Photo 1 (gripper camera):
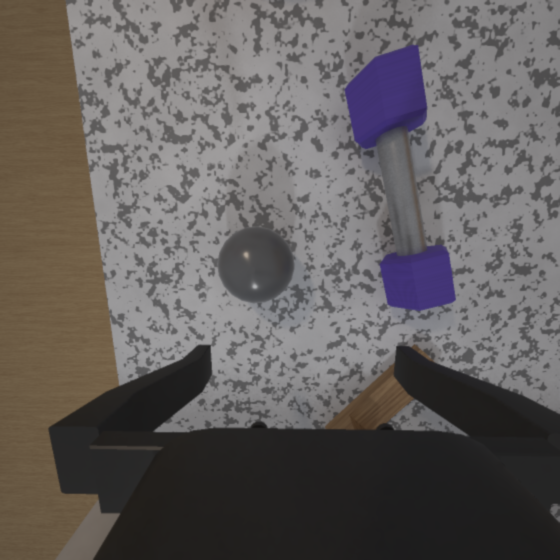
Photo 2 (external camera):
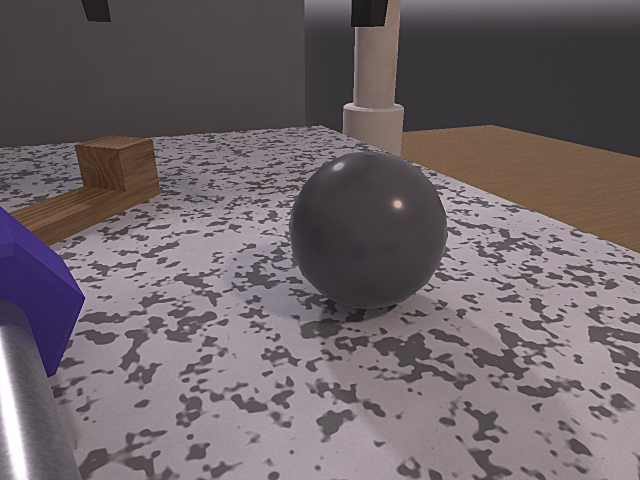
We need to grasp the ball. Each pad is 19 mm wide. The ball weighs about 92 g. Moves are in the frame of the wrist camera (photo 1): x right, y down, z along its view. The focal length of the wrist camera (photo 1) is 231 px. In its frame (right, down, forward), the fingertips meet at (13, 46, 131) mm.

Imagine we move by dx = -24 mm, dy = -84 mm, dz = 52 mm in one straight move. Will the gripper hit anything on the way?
No.
